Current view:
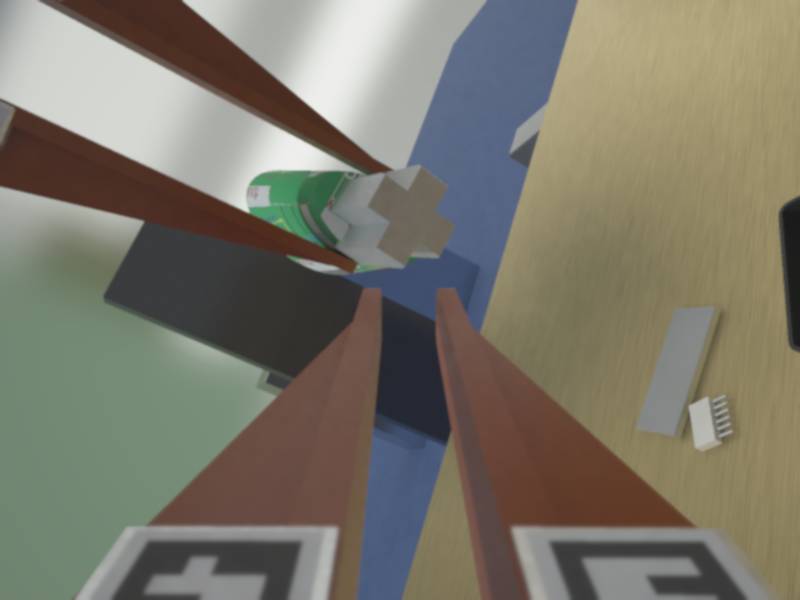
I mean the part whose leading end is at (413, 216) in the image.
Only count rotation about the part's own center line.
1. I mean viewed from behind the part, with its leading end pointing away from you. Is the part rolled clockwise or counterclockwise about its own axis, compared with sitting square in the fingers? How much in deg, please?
counterclockwise, 7 degrees

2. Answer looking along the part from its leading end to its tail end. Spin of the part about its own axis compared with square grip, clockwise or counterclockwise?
clockwise
